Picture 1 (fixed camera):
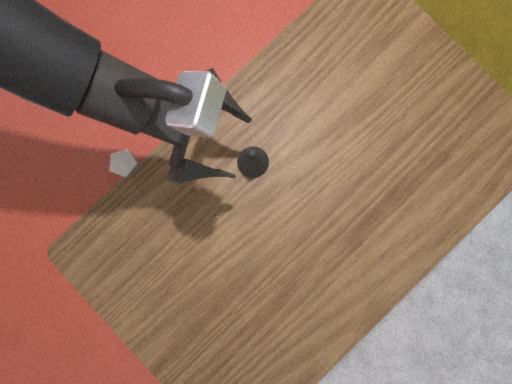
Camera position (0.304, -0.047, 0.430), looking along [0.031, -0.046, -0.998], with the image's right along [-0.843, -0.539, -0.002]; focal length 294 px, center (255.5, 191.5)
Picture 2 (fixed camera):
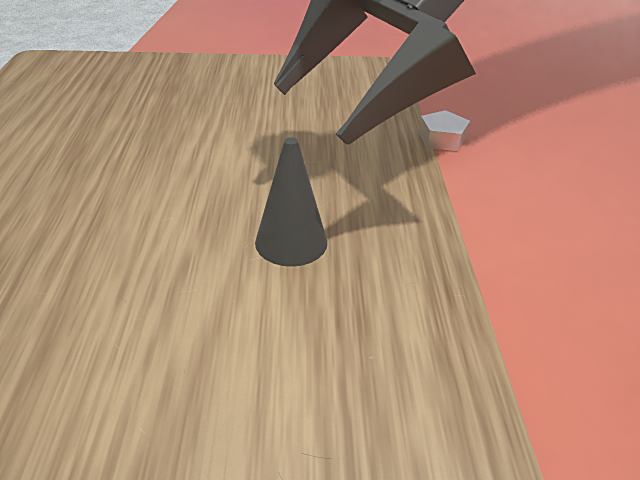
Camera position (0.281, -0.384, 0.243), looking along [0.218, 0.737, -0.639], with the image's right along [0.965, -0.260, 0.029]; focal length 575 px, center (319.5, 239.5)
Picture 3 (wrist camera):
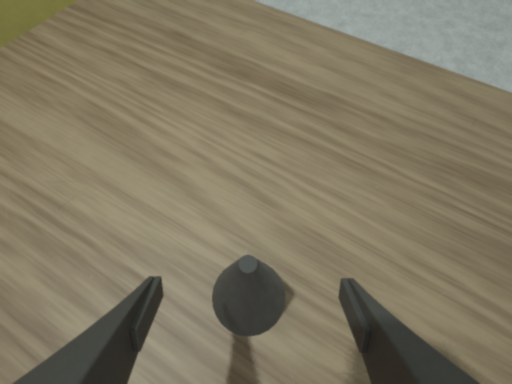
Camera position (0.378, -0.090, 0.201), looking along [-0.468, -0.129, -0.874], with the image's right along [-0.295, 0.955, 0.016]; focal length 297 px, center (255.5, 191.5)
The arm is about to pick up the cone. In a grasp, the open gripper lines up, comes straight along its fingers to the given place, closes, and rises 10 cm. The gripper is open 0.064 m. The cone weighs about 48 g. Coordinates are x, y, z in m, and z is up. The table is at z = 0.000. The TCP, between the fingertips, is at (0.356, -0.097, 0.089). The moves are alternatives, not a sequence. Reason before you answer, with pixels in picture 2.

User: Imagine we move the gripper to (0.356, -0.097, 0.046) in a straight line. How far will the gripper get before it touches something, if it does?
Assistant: Path of the gripper's tip: (308, 113) to (307, 177)
Height above the table: 0.089 m to 0.046 m
Nothing is in the way.
Answer: All the way

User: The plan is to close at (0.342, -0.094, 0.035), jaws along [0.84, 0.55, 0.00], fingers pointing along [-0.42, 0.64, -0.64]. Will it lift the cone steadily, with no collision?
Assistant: Open fingertips: (244, 213) and (317, 171)
Their height above the table: 0.035 m
Way in: clear.
The fingers overlap it by 0.027 m from their tips.
Width at the pads: 0.028 m
Once gripped, the pads press on it about 20° from head-on.
Weight: about 48 g
Center of mass: (291, 214)
The pads can hold that.
Answer: Yes

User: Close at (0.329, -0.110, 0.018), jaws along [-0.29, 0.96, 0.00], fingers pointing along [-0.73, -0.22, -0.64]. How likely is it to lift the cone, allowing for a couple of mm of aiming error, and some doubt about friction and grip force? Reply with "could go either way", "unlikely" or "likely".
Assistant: Open fingertips: (246, 205) and (294, 262)
Their height above the table: 0.018 m
Way in: clear.
The fingers overlap it by 0.042 m from their tips.
Width at the pads: 0.033 m
Once gripped, the pads press on it about 20° from head-on.
Weight: about 48 g
Center of mass: (291, 214)
The pads can hold that.
Answer: likely
